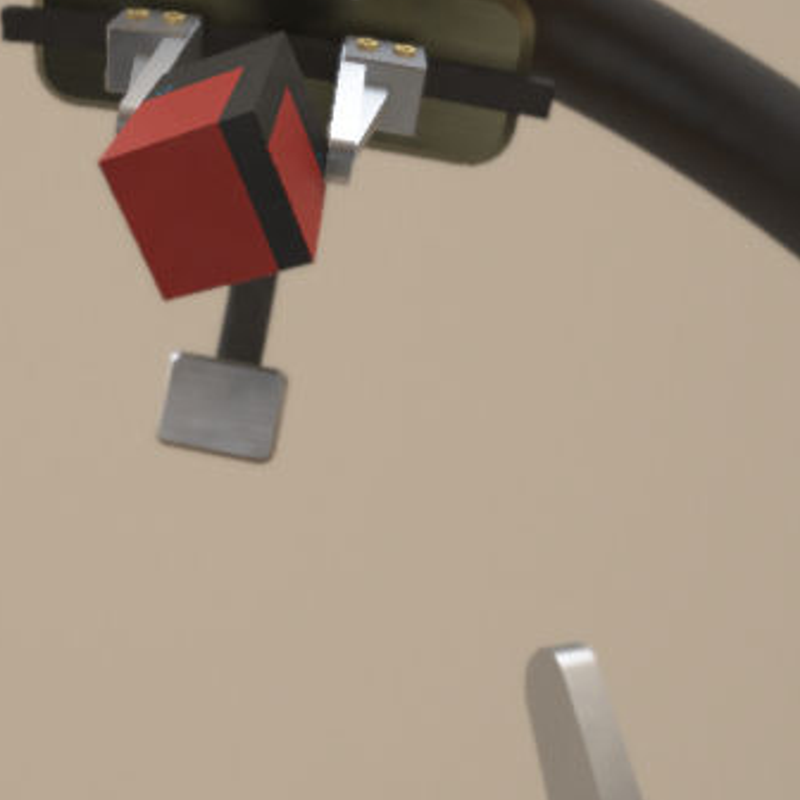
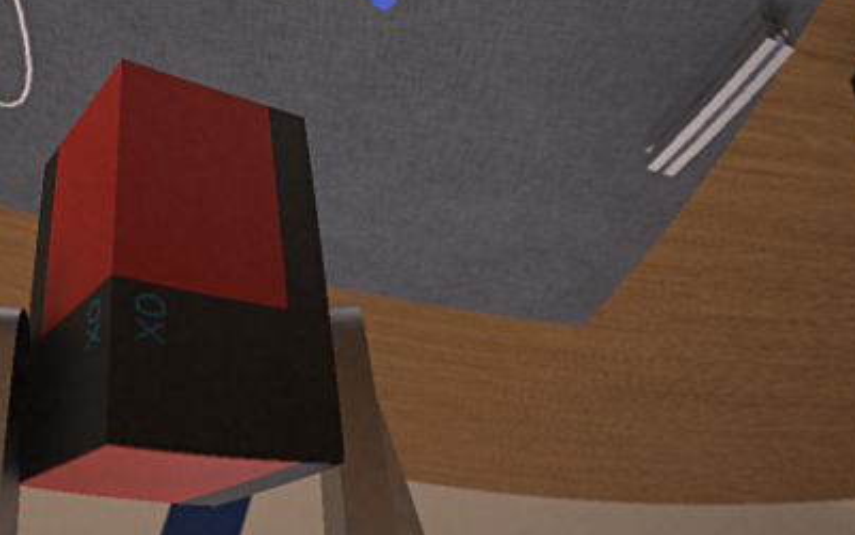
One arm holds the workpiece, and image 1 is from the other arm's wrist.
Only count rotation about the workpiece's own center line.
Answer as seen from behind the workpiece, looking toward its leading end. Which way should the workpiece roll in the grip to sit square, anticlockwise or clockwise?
anticlockwise
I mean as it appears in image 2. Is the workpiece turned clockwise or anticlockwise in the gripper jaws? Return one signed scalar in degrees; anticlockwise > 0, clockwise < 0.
-27
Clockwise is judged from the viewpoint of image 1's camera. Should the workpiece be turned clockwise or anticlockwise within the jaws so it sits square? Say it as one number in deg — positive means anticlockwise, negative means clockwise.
-27
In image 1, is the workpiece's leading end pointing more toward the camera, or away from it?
toward
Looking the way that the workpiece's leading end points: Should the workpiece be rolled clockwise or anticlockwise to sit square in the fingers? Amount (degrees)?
anticlockwise, 27°
